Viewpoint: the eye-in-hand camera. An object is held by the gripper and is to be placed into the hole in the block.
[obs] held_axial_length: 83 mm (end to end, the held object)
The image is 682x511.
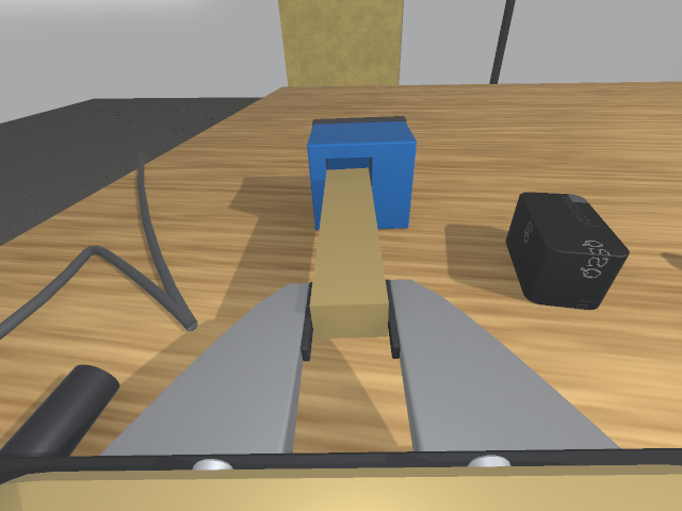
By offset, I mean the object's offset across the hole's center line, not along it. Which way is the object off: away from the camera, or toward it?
away
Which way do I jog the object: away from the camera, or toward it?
toward
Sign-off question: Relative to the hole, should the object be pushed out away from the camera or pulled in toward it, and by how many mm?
In toward the camera, 2 mm
